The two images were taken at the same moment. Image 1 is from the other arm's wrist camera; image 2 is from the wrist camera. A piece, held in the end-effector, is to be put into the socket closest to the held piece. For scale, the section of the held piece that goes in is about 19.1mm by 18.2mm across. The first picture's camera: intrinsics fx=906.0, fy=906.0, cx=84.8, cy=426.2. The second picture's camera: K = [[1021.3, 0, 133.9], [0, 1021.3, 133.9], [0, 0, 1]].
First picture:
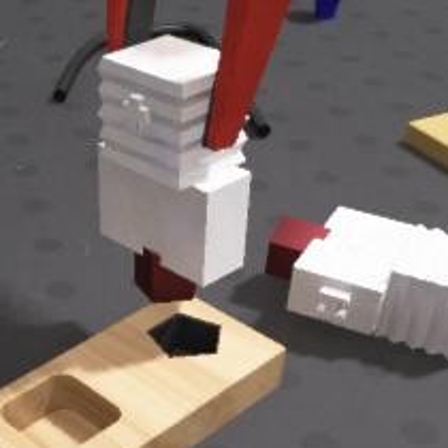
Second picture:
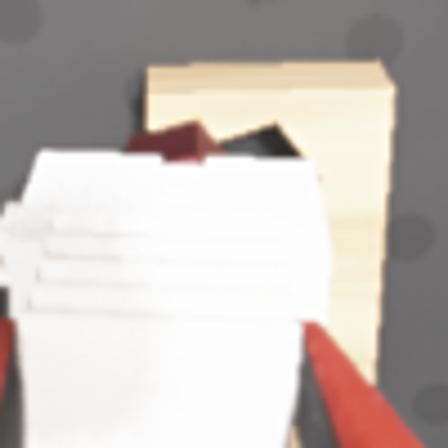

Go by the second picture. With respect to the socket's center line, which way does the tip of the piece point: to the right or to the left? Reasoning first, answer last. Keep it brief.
Tip at (178, 168)
50 mm back along its center line: (161, 346)
If it were straight, that would be at (182, 346)
The difference has a component of 20.0 px to the left
At about 8.32 px/mm, that's 20.0 / 8.32 = 2.4 mm
Its back end leans asin(2.4 / 50) = 3° that way, so its tip points to the right
=> right
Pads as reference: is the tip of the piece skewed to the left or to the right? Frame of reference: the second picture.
right
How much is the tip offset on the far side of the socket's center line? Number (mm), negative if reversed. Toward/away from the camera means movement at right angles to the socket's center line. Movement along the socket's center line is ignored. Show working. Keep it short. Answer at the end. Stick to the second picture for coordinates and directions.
The second picture: tip at (178, 168), socket at (255, 180)
The first picture: tip at (168, 287), socket at (186, 335)
Let g be the gap along the axis, d the offset away from the second picture's camera, and s the offset to the right in the second picture
s ≈ -12.6 mm
In the second picture it looks -4.1 mm out along the axis: 0.45 g + 0.89 d + 0.07 s = -4.1
In the first picture it looks 13.4 mm out along the axis: 0.8 g - 0.49 d - 0.34 s = 13.4
Solving: g = 7.0 mm, d = -7.2 mm
=> -7.2
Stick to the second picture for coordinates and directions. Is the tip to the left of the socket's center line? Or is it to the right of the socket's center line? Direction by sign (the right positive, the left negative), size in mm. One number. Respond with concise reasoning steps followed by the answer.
Tip at (178, 168), socket at (255, 180)
Gap along the axis ≈ 7.0 mm
Pushed straight in, it lands at (178, 150)
Its miss has a component of 73.7 px to the left
Scale that way ≈ 5.83 px/mm
Offset = 73.7 / 5.83 = 12.6 mm
=> -12.6
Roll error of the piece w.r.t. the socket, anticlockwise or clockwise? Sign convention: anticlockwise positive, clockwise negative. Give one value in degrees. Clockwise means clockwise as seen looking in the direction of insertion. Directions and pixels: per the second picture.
-2
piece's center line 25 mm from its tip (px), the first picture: (170, 208)
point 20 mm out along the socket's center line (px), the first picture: (191, 275)
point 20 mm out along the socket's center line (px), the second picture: (265, 237)
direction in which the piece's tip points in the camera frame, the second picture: [0.08, -0.40, 0.91]
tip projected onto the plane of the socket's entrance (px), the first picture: (167, 307)
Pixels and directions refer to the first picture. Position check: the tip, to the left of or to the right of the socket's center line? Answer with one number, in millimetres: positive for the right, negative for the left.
-6.2
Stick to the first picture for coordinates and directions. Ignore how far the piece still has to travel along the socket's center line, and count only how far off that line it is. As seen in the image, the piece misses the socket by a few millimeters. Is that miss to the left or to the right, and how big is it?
To the left, 6.2 mm
